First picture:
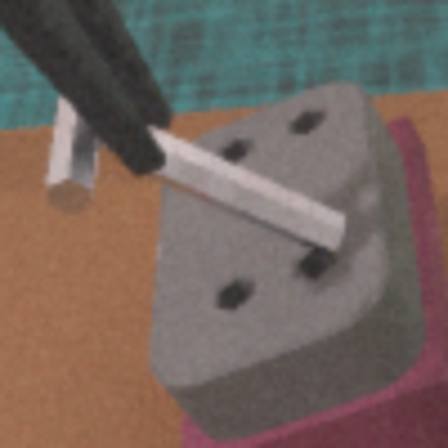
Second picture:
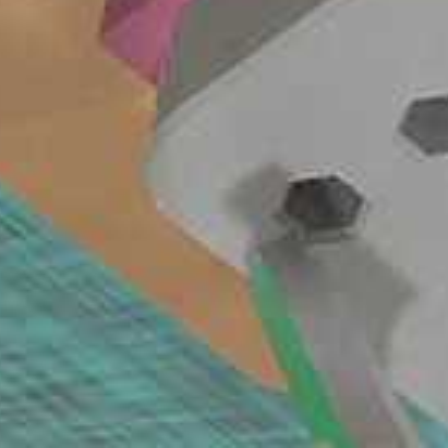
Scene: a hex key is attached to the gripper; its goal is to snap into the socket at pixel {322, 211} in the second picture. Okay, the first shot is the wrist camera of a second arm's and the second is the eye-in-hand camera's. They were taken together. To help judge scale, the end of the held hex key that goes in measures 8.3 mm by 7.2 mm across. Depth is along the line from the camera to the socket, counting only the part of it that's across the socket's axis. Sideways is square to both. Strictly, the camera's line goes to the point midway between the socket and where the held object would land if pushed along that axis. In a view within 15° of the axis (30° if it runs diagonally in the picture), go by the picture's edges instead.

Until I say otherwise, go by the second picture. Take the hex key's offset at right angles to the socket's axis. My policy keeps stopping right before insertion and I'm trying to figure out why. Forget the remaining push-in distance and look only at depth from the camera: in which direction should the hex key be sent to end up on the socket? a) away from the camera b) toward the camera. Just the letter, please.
b
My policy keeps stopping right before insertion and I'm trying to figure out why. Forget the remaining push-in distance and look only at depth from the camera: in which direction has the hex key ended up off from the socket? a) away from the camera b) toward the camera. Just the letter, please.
a
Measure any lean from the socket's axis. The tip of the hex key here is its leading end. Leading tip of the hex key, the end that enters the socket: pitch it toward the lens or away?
Toward the lens
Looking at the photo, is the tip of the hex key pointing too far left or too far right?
It's pointing too far left.
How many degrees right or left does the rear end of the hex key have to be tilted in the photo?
17° left.
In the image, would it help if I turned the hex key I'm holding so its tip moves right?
Yes
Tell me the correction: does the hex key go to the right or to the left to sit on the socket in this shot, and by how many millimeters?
To the right, 4 millimeters
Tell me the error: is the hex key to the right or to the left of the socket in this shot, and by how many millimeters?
To the left, 4 millimeters
